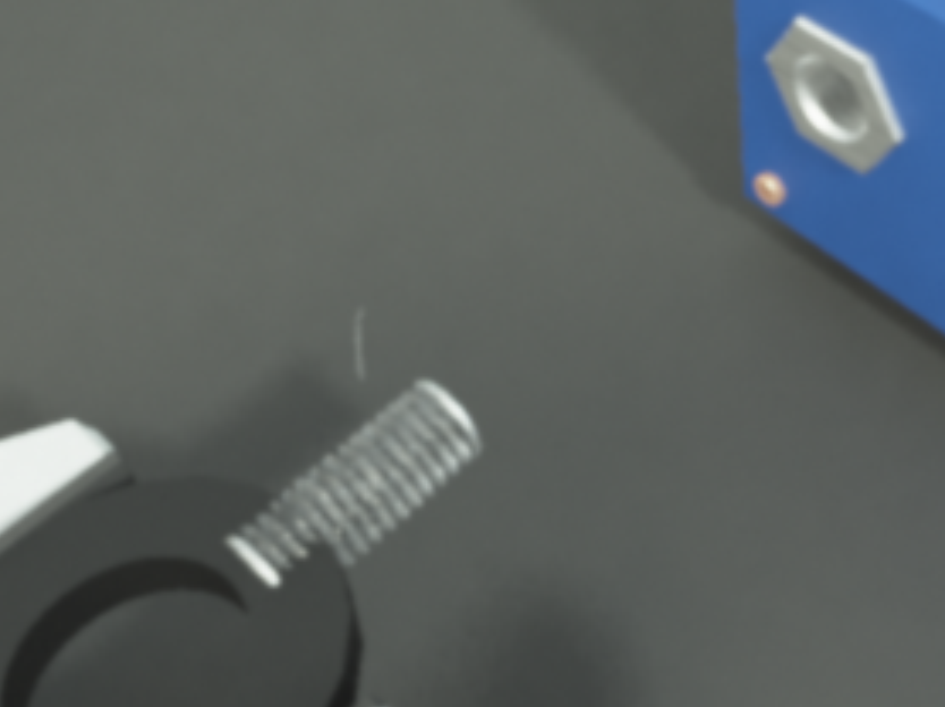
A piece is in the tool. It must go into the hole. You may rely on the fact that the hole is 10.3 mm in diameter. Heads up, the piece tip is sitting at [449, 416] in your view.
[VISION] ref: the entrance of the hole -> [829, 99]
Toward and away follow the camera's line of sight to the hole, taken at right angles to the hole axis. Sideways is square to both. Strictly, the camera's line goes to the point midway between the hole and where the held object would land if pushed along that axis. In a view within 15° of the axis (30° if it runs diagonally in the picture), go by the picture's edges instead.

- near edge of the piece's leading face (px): [461, 408]
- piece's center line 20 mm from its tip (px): [285, 555]
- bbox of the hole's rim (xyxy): [798, 62, 861, 135]
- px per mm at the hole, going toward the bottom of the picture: 8.3
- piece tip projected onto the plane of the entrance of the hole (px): [829, 126]
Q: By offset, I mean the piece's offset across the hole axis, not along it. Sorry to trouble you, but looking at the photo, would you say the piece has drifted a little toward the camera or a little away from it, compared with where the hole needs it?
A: away
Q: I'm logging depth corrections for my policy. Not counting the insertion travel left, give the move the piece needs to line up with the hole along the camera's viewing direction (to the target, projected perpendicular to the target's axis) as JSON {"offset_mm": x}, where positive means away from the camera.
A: {"offset_mm": -4}
